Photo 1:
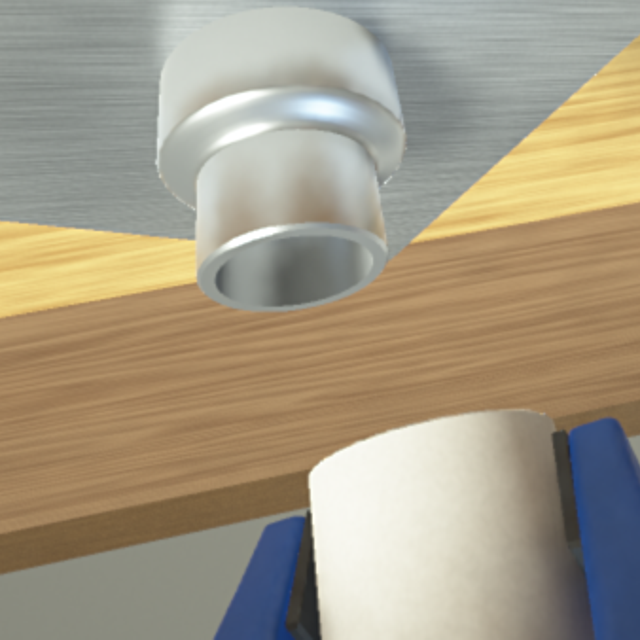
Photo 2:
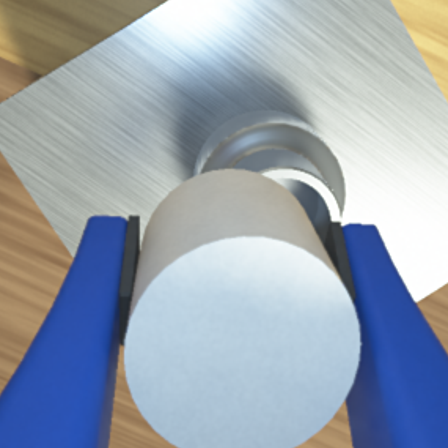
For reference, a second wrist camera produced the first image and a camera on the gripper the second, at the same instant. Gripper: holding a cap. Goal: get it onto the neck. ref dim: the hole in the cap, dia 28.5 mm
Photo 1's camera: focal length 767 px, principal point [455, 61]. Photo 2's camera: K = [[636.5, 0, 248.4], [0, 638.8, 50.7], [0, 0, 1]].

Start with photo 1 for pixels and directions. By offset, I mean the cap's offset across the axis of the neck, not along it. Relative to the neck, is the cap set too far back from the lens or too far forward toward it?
Too far forward toward the lens, 0.8 mm.
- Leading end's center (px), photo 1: [434, 451]
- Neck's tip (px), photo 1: [295, 273]
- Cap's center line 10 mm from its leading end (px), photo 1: [449, 542]
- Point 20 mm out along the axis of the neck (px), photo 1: [307, 417]
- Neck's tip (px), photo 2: [282, 226]
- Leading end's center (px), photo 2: [228, 253]
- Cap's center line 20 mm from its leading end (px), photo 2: [237, 310]
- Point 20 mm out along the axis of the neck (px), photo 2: [298, 266]
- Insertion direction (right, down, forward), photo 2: [-0.10, -0.10, 0.99]
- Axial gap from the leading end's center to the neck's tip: 27.3 mm
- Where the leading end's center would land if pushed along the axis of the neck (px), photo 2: [220, 201]
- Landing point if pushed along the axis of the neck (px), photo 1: [399, 253]
